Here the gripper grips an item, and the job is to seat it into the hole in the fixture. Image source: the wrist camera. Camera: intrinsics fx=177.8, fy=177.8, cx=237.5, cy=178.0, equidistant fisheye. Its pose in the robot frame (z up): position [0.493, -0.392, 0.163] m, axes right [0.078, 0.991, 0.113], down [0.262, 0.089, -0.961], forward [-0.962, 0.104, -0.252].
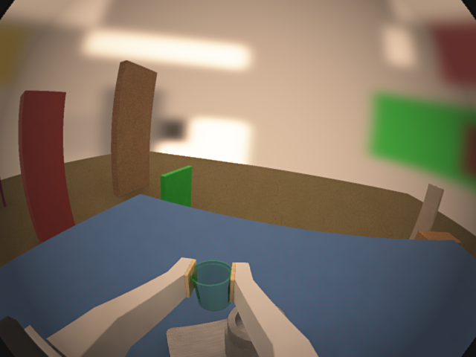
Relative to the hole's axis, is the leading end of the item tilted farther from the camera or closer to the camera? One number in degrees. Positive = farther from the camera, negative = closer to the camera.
+3
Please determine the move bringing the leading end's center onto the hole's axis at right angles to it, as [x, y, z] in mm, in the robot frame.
[1.9, 30.9, 2.3]
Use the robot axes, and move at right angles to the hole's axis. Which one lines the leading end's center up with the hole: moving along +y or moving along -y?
+y
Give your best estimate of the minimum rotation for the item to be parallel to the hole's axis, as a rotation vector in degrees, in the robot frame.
[-3, -2, -1]
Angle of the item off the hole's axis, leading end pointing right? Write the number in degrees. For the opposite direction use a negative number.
+3
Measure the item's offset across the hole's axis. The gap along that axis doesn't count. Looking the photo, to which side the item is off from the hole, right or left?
Left
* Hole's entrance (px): [257, 319]
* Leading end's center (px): [214, 300]
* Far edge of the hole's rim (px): [256, 305]
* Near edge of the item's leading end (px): [212, 311]
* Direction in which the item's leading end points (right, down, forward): [0.02, 0.99, 0.12]
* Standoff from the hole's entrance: 21.6 mm
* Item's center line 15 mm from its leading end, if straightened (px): [214, 283]
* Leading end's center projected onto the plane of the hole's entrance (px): [215, 319]
